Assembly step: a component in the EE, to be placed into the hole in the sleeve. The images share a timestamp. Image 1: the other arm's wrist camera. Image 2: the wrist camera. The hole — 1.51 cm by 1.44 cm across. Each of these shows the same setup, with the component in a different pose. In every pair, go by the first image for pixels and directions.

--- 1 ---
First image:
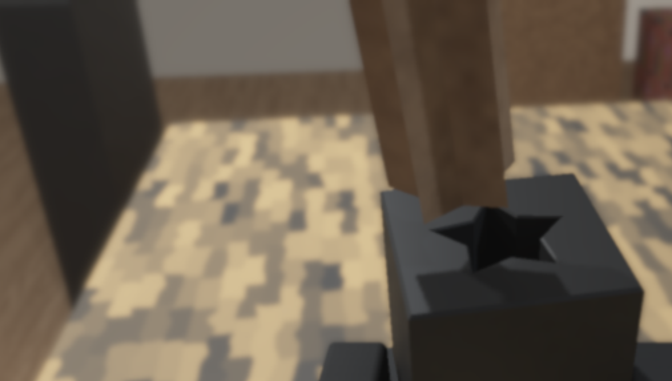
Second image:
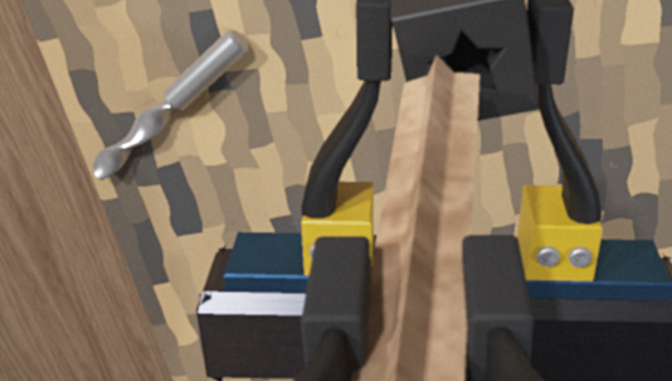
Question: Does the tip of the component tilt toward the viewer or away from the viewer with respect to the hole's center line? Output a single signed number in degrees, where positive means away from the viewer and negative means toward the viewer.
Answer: 3
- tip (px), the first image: (456, 185)
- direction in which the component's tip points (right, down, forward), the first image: [0.09, 0.74, 0.66]

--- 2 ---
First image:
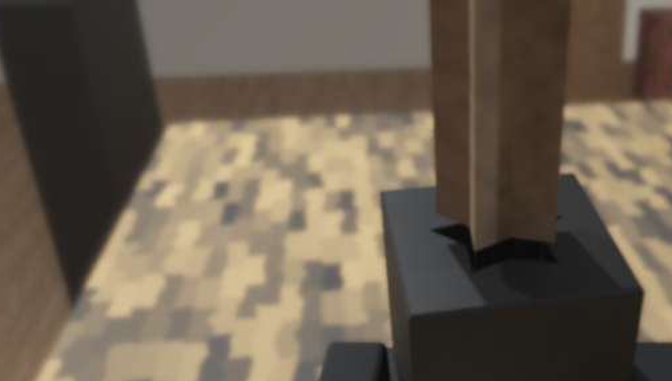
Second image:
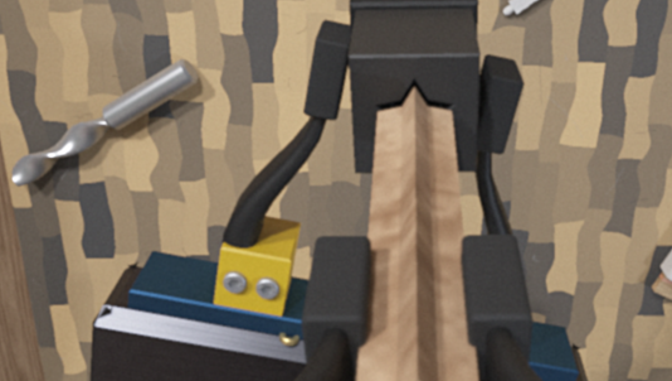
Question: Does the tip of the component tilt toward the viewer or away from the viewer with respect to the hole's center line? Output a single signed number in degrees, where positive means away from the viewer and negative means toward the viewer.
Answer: 0
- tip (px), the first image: (502, 217)
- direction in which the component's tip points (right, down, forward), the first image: [-0.02, 0.78, 0.62]

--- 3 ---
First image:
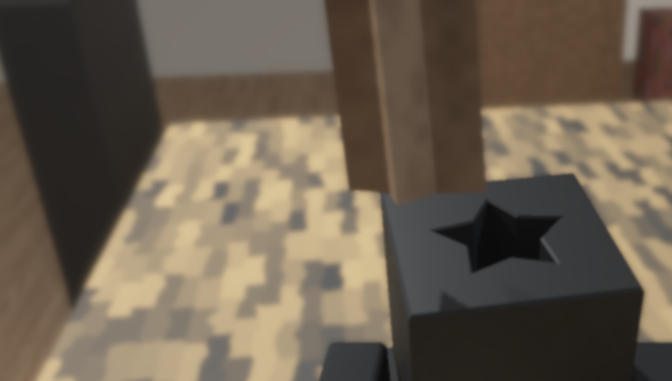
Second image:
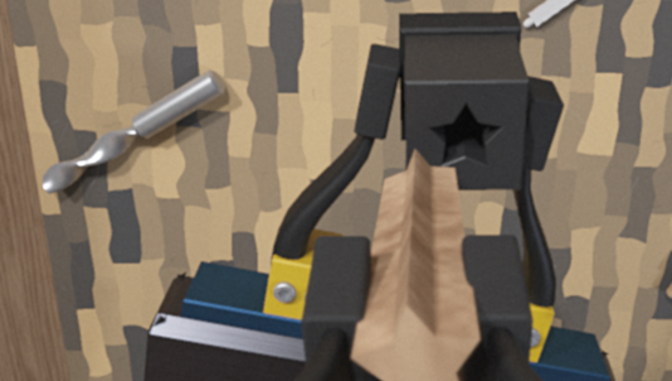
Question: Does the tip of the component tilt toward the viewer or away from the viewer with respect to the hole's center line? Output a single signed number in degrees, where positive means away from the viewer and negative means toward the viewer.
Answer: -15
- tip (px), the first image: (424, 185)
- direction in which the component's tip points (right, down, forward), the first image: [0.05, 0.92, 0.39]

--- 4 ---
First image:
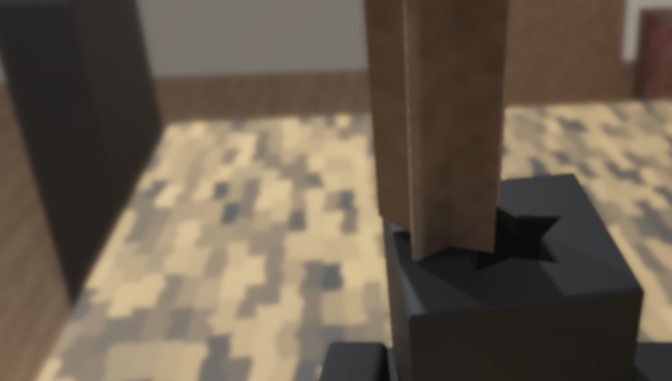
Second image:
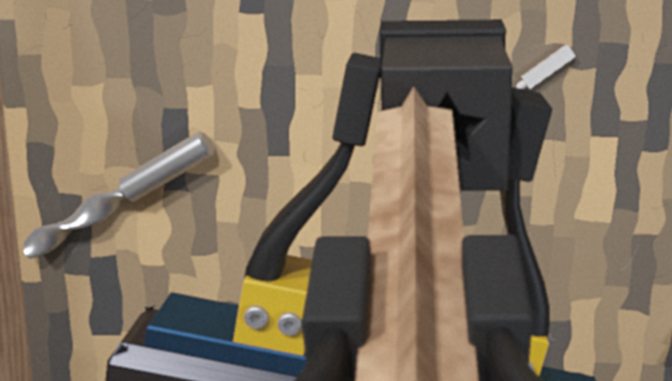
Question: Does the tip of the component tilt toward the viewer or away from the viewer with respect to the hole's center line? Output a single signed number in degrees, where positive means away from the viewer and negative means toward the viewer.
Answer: 8
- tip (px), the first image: (443, 221)
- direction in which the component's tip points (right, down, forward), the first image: [-0.05, 0.69, 0.72]
